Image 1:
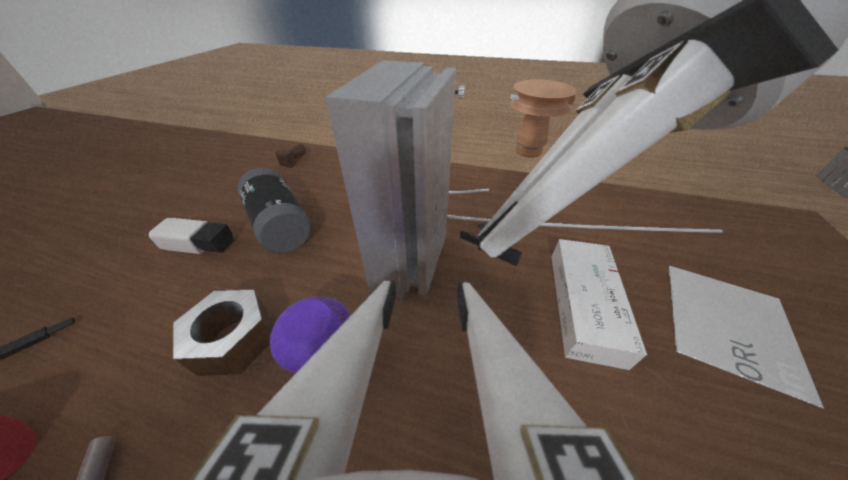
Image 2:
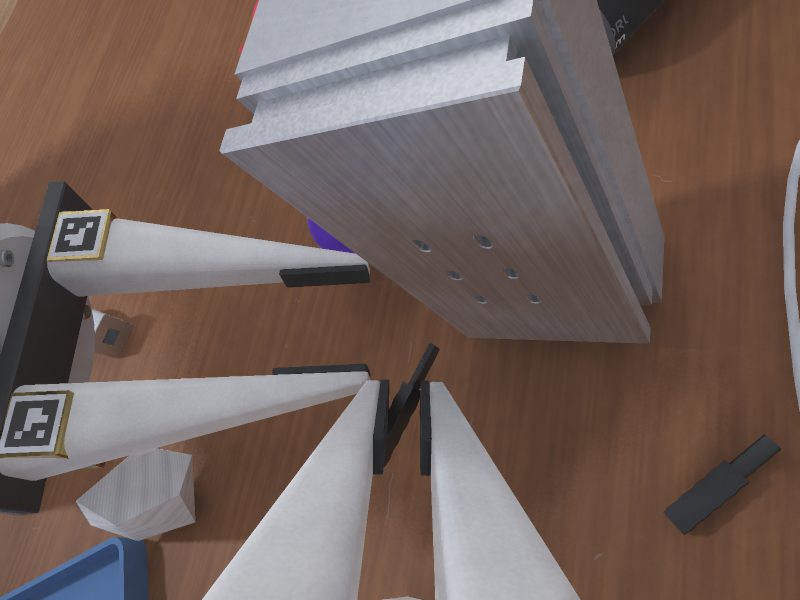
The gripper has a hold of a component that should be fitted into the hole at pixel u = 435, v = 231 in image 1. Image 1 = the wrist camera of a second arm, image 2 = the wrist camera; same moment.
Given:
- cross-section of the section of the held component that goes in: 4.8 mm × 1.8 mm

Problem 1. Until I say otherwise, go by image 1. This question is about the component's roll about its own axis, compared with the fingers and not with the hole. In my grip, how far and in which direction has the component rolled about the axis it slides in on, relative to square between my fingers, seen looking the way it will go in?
25.8° counterclockwise

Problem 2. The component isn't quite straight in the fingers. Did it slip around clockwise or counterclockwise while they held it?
It slipped around counterclockwise, 25.8 degrees.

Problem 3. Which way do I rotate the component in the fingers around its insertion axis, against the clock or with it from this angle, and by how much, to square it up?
With the clock, 25.8°

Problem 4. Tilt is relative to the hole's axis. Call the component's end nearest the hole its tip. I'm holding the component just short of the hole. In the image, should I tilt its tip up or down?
Down

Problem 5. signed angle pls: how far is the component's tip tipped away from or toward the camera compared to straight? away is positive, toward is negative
+15.4°

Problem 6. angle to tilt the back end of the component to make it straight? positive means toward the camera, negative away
-15.4°

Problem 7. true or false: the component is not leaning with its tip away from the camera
false

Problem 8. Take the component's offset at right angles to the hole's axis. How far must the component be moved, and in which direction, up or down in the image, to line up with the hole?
1 mm down

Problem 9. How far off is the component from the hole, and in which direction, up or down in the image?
1 mm up

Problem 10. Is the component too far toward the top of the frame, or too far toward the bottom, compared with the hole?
Too far toward the top

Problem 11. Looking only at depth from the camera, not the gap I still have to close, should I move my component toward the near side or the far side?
Toward the far side.
